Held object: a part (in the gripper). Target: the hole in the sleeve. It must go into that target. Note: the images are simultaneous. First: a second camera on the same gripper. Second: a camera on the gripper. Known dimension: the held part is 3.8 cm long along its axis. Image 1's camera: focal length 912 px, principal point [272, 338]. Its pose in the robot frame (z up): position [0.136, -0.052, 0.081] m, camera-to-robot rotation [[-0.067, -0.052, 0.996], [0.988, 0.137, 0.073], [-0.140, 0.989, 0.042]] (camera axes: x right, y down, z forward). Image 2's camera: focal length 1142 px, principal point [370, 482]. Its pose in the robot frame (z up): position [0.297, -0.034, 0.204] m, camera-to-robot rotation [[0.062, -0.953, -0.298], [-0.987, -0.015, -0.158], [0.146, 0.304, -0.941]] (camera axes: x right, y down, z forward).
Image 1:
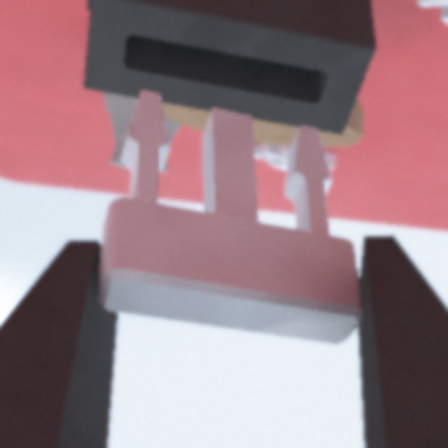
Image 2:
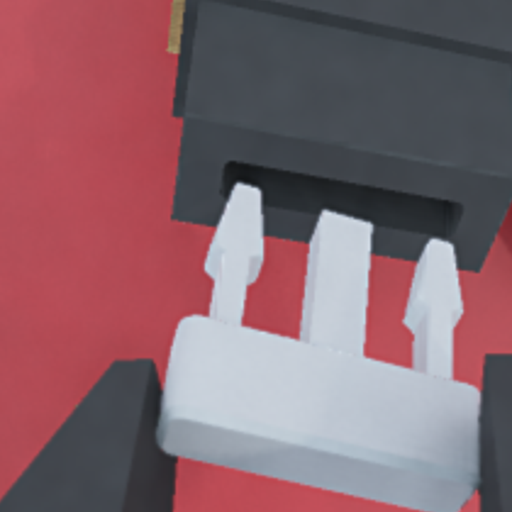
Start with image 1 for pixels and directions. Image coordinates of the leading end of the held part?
[227, 124]
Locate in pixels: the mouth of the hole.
[226, 70]
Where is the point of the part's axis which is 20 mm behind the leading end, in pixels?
[230, 216]
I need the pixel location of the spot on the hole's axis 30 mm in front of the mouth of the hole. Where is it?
[222, 204]
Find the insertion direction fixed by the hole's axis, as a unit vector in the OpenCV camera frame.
[-0.01, -0.81, 0.58]
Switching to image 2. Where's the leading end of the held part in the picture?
[340, 231]
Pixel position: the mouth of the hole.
[343, 200]
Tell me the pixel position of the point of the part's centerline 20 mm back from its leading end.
[330, 347]
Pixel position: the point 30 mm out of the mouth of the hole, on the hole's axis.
[339, 371]
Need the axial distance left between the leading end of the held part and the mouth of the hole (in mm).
9.2
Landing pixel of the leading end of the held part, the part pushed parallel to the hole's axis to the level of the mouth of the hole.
[341, 182]
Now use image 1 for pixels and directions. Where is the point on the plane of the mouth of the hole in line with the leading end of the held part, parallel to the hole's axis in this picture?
[228, 86]
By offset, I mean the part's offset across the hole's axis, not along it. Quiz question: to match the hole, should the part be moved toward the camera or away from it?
Toward it
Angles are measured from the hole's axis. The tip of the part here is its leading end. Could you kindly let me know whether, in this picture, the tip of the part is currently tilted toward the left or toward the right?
The tip is tilted toward the left.
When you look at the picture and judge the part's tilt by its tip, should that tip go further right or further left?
The tip should go further right.
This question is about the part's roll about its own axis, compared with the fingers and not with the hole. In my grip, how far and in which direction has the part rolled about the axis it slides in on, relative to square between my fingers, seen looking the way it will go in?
20° clockwise
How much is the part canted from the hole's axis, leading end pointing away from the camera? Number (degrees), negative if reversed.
-1
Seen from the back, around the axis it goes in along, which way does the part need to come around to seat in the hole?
Counterclockwise
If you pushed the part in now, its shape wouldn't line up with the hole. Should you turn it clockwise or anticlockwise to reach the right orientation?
Turn it anticlockwise.
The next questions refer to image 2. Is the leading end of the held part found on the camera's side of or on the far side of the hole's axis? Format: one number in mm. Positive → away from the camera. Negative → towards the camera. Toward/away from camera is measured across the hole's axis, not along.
-3.2
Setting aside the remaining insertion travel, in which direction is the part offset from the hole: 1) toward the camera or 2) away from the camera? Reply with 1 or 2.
1
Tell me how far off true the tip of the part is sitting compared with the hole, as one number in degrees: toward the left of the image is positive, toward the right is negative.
-3°
